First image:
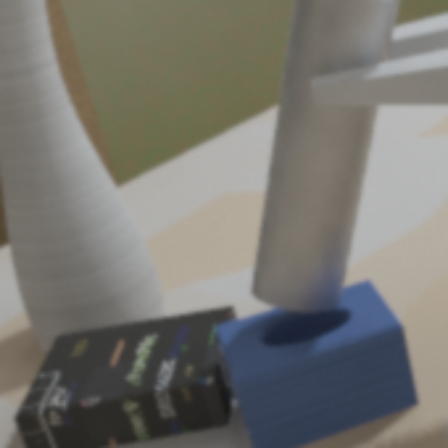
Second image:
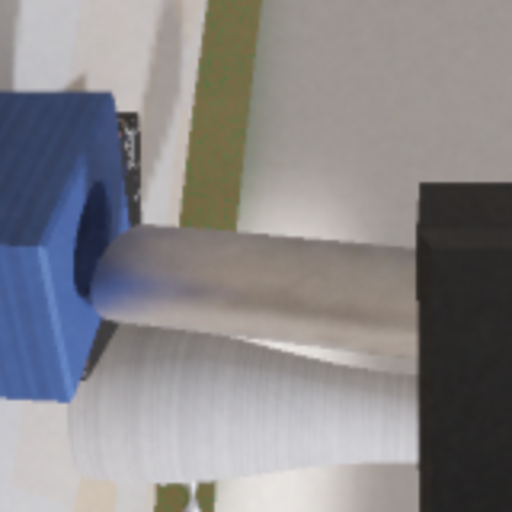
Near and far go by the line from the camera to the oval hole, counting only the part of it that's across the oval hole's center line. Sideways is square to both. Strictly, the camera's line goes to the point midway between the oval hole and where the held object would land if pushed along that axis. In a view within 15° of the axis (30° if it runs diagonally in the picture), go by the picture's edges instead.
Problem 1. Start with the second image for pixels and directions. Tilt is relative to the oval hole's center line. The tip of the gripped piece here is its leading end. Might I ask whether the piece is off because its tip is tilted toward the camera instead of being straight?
No

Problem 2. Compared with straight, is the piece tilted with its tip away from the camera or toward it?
It's tilted with its tip away from the camera.

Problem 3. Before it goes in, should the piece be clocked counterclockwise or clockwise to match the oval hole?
counterclockwise

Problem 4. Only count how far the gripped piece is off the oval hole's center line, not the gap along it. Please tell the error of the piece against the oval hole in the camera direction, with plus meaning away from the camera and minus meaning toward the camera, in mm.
+4 mm

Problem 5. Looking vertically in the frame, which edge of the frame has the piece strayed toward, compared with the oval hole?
The bottom edge

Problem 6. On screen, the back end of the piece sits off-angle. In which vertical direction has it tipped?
Down

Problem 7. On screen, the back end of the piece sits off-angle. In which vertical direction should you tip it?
Up

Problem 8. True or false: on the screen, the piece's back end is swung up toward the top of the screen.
False
